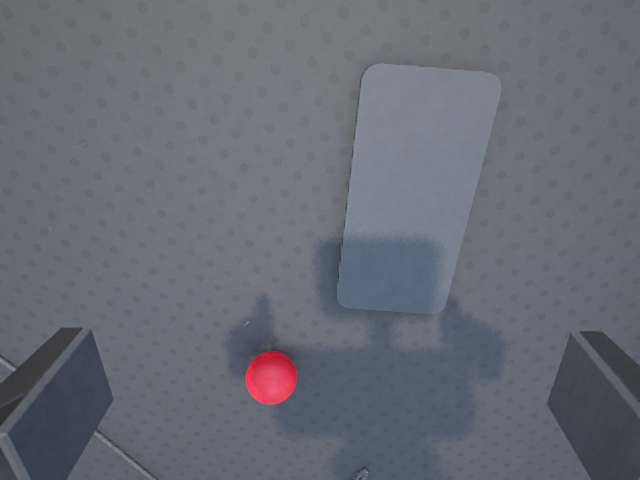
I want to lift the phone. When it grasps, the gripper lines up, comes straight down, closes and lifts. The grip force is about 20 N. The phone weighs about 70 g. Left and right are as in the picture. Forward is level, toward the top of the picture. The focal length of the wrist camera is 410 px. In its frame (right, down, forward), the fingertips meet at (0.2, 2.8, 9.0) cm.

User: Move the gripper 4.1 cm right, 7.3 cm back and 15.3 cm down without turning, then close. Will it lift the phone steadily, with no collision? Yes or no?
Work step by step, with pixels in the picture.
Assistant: Open fingertips: (314, 280) and (471, 280)
Their height above the table: 0.5 cm
Way in: clear.
The fingers overlap it by 0.4 cm from their tips.
Width at the pads: 7.1 cm
Once gripped, the pads press on it head-on.
Weight: about 70 g
Center of mass: (407, 203), 5.2 cm horizontally from the middle of where it's gripped
The pads can hold that.
Answer: Yes
